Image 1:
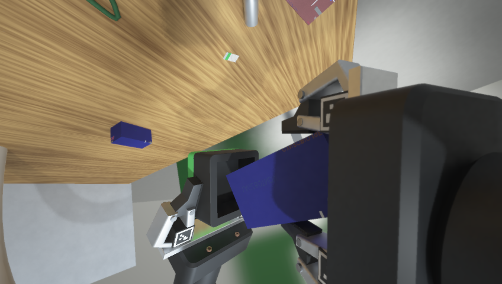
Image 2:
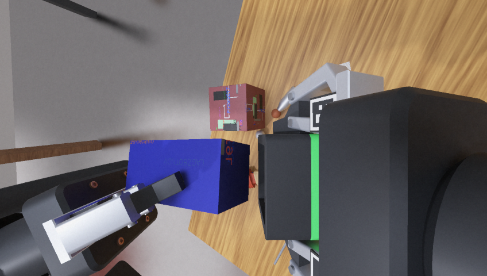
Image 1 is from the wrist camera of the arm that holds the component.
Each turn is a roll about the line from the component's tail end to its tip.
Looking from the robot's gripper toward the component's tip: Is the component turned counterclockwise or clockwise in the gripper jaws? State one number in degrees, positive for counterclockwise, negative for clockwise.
8
